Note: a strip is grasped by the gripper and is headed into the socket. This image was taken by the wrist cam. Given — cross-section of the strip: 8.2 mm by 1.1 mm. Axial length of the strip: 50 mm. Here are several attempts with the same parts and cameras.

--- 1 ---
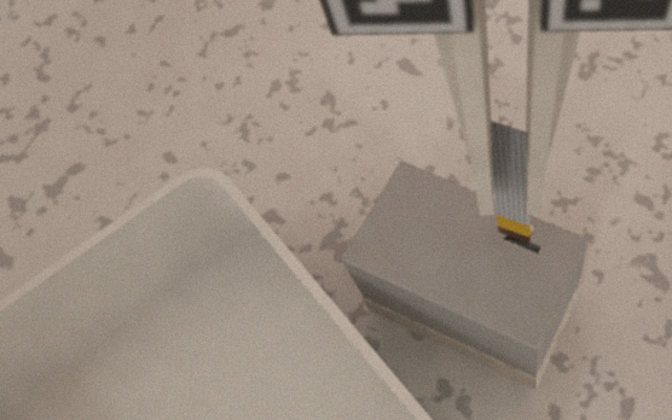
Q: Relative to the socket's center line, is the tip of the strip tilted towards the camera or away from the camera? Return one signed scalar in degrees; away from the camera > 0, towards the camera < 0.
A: -1

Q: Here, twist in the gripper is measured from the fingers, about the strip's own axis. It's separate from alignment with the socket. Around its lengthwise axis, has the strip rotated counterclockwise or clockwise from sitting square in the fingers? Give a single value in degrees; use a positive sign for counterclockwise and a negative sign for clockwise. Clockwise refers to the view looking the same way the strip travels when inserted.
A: -23

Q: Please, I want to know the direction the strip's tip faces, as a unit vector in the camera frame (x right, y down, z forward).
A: [0.05, 0.44, 0.90]

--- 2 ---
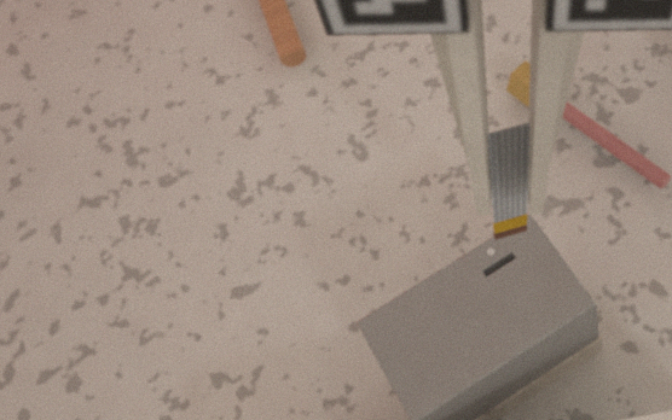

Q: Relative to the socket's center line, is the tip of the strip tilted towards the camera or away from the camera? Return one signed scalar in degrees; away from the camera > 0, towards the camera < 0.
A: +4

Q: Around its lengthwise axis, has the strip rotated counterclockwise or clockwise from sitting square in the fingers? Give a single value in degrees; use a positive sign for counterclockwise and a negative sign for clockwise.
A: +17

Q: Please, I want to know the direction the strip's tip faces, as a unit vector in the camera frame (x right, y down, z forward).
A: [0.02, 0.42, 0.91]

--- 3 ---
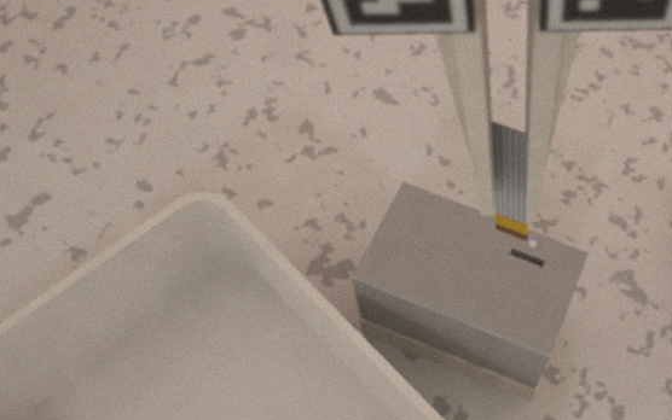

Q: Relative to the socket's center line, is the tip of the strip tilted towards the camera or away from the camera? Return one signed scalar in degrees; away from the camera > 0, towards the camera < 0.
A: +5

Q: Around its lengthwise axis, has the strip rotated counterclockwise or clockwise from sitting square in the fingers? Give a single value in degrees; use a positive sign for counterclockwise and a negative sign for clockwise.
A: -23

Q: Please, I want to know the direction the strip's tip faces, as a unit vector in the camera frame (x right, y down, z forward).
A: [0.02, 0.42, 0.91]

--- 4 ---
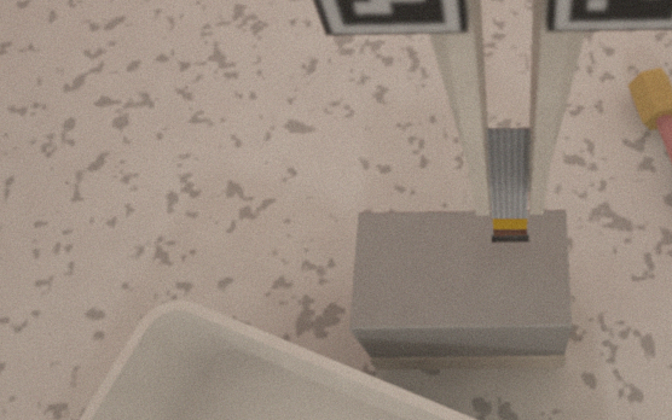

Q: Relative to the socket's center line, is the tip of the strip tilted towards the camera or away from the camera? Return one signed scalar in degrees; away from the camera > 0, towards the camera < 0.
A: 0

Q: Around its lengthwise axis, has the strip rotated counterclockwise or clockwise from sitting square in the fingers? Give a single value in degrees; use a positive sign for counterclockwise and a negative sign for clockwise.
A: 0

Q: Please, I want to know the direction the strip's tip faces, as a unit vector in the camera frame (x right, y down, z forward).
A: [0.02, 0.42, 0.91]

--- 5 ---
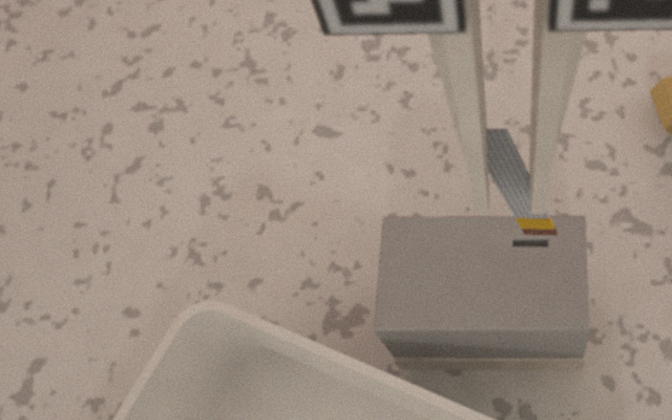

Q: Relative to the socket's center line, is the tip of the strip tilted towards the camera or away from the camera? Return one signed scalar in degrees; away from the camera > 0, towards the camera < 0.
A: -1

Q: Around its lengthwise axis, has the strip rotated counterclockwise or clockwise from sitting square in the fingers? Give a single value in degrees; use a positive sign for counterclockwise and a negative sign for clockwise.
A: -8

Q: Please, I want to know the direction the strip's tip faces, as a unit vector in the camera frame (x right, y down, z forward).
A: [0.25, 0.41, 0.88]

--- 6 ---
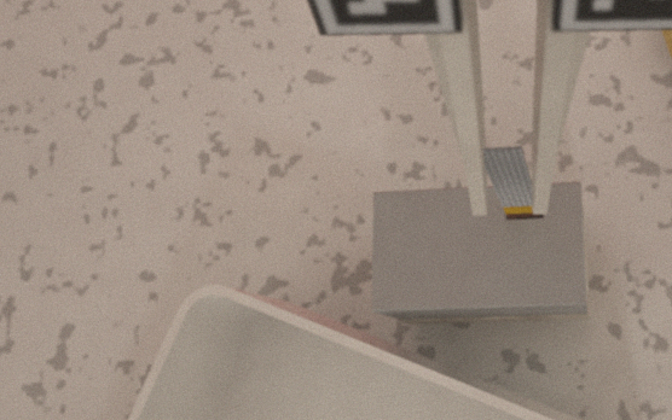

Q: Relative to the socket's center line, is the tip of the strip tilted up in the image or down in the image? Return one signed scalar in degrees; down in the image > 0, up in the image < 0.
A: +2

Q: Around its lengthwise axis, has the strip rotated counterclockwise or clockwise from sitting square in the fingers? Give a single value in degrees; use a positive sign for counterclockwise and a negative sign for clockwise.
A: 0

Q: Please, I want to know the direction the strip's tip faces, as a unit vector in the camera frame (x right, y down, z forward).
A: [0.12, 0.25, 0.96]

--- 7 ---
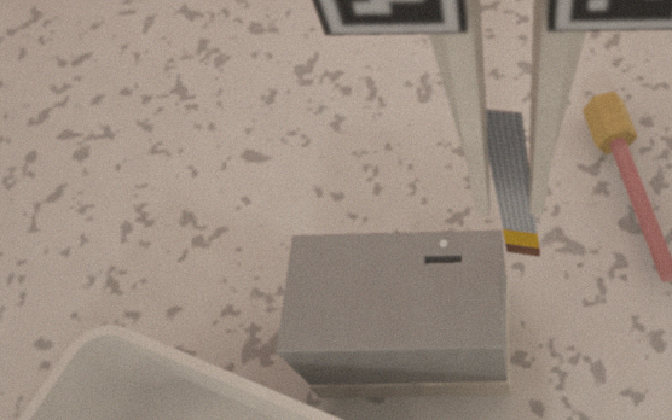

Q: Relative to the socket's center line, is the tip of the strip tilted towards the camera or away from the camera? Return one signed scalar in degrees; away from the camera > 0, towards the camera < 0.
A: -8

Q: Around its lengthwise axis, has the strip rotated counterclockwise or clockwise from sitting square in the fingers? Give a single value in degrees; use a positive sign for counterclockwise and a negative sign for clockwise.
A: -14

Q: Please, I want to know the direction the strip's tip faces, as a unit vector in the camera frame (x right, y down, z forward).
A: [0.11, 0.58, 0.81]
